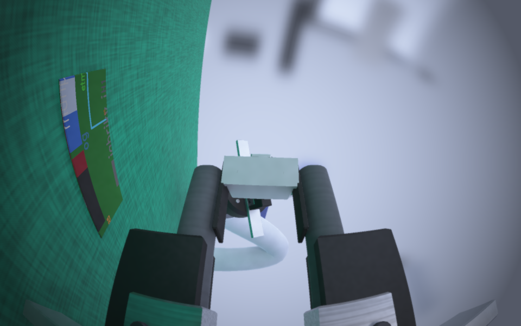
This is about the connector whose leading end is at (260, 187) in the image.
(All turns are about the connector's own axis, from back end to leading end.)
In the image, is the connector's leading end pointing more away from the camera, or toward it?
Away
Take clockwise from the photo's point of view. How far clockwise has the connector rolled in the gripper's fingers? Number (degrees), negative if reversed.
2
